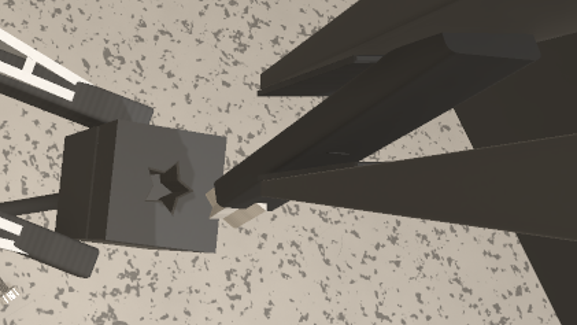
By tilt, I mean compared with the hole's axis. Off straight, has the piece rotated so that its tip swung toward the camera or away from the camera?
Away from the camera
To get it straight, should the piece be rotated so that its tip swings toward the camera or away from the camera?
Toward the camera
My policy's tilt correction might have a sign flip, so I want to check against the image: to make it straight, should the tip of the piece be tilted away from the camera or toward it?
The tip should be tilted toward the camera.
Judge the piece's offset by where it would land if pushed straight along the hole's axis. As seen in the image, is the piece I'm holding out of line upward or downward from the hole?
downward
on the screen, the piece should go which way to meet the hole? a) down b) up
b
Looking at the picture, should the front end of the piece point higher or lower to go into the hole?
higher
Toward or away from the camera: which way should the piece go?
Toward the camera
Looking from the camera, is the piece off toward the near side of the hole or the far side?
Far side
